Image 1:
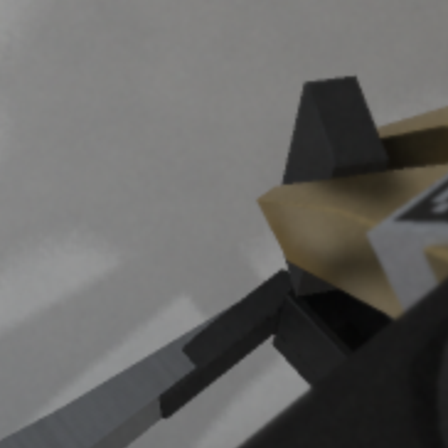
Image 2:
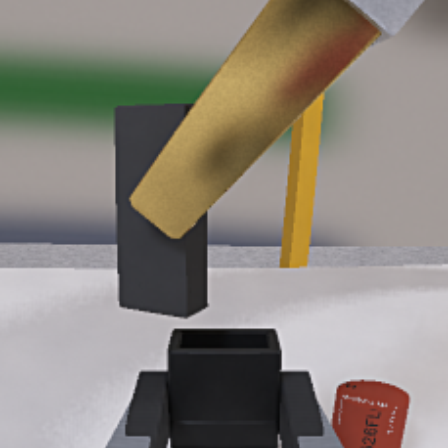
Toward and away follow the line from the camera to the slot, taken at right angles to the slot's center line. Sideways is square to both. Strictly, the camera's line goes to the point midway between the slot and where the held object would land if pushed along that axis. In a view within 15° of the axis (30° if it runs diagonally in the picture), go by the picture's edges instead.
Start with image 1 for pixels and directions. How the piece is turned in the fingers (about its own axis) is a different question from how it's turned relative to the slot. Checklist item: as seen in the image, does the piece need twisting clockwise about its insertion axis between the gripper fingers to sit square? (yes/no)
No
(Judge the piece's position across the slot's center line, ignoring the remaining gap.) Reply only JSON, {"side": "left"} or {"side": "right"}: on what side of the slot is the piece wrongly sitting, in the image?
{"side": "left"}
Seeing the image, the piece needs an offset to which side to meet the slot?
The right
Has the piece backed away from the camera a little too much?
Yes
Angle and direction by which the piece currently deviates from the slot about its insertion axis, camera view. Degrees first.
27.4° clockwise
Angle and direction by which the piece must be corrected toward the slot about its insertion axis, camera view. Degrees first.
27.4° counterclockwise
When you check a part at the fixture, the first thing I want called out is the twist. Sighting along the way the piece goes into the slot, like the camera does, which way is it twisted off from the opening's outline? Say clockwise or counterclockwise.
clockwise
